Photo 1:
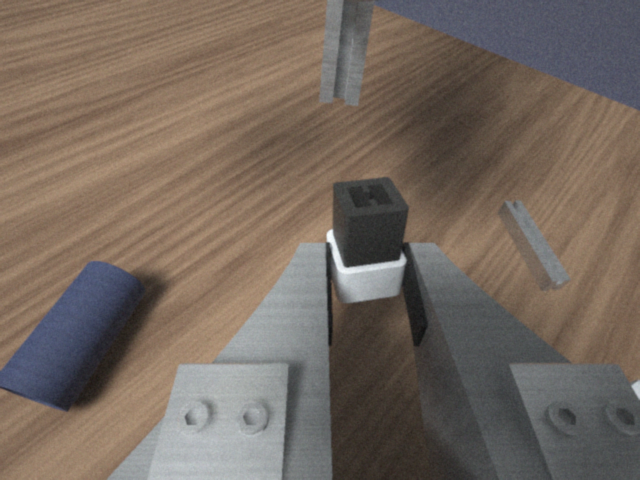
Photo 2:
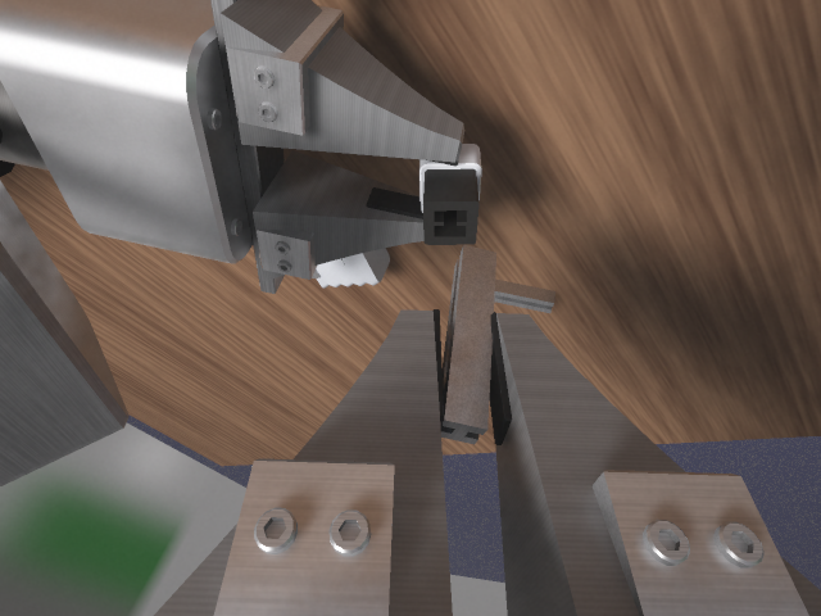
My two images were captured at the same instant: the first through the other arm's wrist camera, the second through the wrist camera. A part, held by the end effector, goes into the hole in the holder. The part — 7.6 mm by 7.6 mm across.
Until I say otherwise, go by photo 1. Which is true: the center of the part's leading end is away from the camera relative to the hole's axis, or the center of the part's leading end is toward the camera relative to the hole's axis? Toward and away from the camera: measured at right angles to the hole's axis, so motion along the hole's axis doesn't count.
Away
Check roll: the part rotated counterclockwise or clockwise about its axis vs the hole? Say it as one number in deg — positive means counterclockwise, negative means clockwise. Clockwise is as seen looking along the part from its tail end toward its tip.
-14
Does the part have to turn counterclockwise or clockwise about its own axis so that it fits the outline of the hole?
Counterclockwise
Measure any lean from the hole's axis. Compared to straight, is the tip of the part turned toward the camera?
No
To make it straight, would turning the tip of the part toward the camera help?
Yes
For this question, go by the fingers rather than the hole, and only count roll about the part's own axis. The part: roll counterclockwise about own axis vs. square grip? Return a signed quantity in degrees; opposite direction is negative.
-9
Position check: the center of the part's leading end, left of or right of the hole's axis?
Left
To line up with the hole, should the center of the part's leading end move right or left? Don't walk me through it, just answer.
Right
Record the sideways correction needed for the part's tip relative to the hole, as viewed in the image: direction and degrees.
Right, 6°
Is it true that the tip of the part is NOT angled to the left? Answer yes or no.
no
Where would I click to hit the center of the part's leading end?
(339, 95)
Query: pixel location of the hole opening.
(369, 195)
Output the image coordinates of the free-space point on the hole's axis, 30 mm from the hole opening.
(381, 52)
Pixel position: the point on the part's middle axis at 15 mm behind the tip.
(349, 9)
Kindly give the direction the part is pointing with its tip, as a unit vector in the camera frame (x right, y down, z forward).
[-0.08, 0.70, 0.71]
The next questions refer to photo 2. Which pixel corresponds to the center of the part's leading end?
(475, 259)
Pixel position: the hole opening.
(450, 224)
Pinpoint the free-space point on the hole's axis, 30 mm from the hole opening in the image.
(451, 306)
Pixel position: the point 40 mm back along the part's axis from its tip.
(460, 424)
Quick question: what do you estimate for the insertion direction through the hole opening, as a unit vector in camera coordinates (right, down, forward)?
[0.05, -0.75, 0.66]
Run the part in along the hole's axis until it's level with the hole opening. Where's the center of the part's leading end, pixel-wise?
(471, 204)
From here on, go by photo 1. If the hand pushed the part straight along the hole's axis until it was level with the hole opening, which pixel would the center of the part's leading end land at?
(337, 186)
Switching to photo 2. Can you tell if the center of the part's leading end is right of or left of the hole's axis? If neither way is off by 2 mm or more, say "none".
Right
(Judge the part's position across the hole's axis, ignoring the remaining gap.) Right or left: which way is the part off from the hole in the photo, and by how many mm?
Right, 5.7 mm
